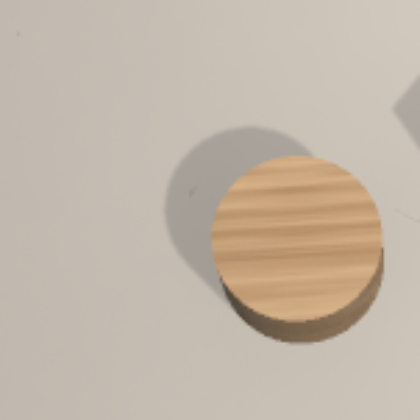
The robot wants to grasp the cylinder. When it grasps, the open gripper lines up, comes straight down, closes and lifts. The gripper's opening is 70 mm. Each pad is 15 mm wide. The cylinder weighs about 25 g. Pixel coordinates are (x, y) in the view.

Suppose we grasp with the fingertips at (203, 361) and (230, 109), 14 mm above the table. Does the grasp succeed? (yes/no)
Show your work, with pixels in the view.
Way in: clear.
The fingers overlap it by 12 mm from their tips.
They meet a corner or a slope.
That's too steep for friction to hold.
Answer: no
